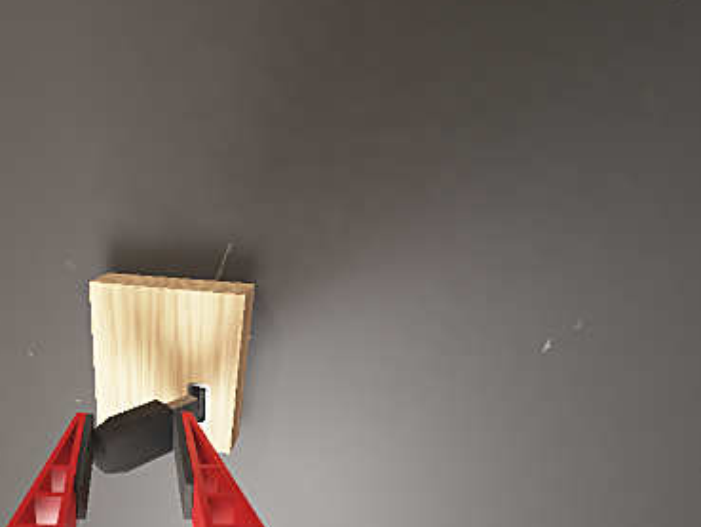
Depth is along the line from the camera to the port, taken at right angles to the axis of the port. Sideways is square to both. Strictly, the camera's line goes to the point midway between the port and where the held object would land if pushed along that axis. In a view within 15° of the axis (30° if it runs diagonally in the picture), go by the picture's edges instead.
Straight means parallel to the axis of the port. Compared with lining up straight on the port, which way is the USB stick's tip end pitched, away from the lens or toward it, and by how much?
Toward the lens, 16°
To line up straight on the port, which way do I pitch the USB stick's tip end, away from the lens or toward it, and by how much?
Away from the lens, 16°
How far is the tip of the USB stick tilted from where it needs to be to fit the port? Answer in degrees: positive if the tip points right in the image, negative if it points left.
+25°
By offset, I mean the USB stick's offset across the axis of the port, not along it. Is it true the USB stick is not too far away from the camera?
No
